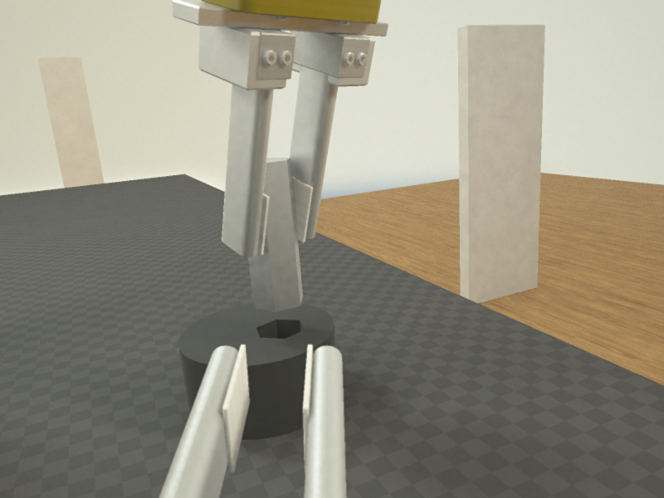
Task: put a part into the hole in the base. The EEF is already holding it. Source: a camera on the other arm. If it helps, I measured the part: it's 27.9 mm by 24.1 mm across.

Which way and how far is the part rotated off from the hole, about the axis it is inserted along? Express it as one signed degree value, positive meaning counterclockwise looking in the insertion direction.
-17.2°
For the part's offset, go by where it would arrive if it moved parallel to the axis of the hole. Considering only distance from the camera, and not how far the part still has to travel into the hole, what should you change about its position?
Move it farther from the camera
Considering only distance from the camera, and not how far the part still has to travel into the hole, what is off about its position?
It is too close to the camera
